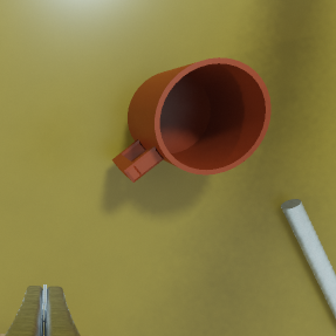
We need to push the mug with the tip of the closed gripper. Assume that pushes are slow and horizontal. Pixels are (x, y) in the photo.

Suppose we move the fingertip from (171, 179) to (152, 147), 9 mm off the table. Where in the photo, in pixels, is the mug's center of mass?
(178, 121)

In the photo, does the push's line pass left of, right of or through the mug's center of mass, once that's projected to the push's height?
Left of it

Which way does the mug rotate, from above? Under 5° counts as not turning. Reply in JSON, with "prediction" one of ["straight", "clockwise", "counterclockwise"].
{"prediction": "clockwise"}
